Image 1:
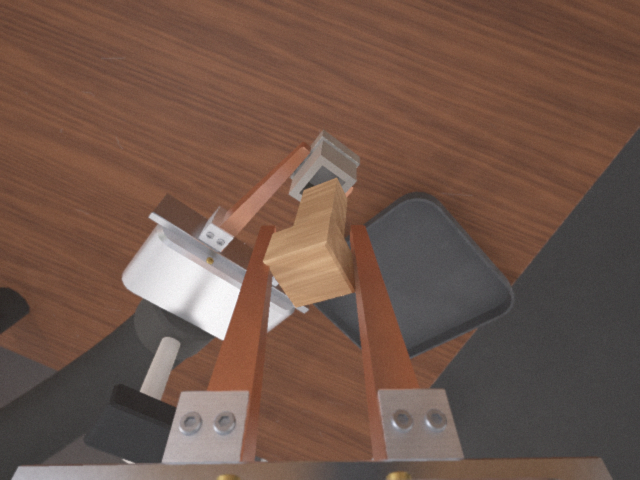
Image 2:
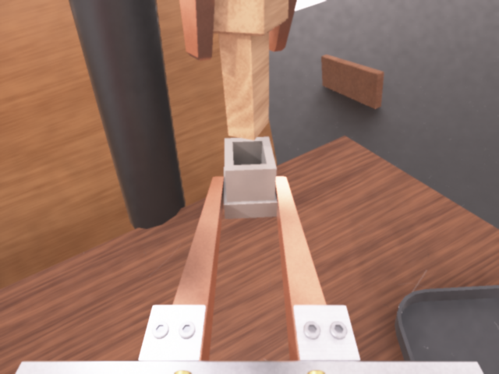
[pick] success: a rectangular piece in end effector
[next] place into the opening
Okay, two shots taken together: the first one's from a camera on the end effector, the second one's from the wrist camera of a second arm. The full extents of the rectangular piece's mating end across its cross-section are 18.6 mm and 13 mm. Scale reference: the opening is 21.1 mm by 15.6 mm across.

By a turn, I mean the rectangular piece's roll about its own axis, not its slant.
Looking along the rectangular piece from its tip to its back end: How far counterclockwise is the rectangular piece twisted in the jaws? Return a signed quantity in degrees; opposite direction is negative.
-26
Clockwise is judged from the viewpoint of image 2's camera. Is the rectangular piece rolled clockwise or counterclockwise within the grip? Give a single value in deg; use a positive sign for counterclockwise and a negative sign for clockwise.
26
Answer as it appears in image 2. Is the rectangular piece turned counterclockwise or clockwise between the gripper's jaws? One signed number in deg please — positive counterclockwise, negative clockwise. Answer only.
26
